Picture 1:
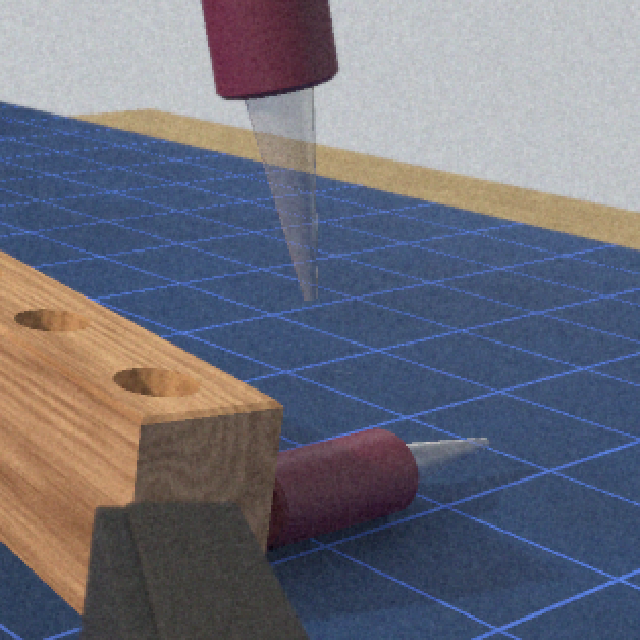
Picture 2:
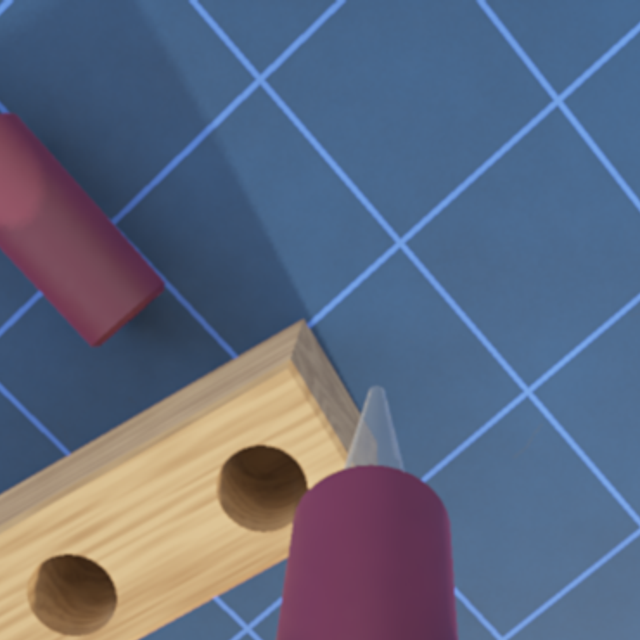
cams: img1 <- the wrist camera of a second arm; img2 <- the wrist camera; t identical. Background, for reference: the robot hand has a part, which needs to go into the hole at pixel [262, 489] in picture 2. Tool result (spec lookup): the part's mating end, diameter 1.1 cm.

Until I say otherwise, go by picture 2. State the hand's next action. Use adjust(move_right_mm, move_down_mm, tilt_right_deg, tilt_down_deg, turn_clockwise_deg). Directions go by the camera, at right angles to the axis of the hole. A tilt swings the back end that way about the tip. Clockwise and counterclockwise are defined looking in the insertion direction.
adjust(-19.5, 21.8, 2, -15, 0)
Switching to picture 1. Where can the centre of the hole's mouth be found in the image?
[156, 382]
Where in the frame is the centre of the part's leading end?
[311, 298]
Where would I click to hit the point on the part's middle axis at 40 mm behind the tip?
[273, 57]
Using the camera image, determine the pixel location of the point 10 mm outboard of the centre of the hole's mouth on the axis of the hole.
[161, 330]
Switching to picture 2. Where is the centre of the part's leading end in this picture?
[376, 392]
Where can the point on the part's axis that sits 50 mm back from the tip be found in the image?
[369, 604]
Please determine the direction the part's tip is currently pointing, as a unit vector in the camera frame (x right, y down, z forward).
[0.00, -0.56, 0.83]
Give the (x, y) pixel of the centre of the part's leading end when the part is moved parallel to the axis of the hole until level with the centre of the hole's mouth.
[375, 362]
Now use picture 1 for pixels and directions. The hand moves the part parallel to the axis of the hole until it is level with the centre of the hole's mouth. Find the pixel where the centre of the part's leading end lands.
[293, 430]
